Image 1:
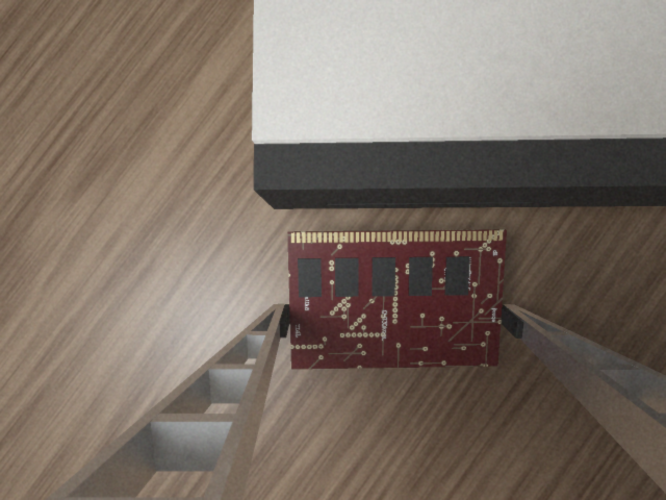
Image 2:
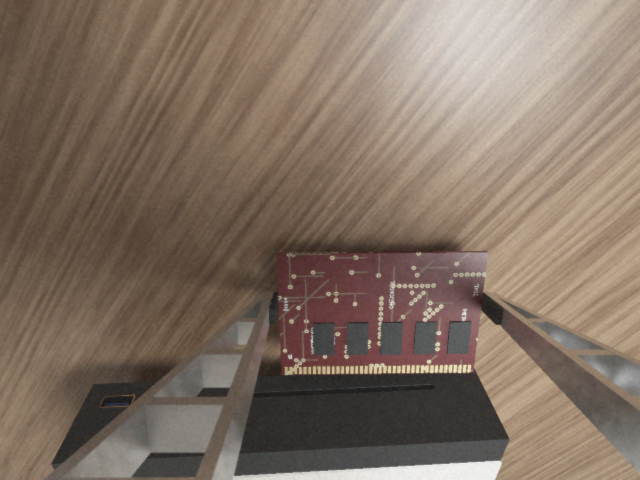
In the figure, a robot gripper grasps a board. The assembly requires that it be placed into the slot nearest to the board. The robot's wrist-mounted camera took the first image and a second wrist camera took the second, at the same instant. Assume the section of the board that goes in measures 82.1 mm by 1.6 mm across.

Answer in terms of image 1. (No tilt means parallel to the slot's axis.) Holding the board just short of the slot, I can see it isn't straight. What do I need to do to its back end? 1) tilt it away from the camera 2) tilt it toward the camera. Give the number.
2

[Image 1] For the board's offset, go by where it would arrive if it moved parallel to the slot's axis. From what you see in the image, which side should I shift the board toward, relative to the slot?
The right

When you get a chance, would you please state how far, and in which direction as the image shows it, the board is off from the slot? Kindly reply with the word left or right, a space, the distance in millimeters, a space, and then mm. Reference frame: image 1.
left 14.9 mm

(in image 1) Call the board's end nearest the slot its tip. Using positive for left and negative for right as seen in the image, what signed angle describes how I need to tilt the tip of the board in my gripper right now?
2°

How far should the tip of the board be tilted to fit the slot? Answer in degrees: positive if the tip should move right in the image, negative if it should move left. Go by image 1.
-2°
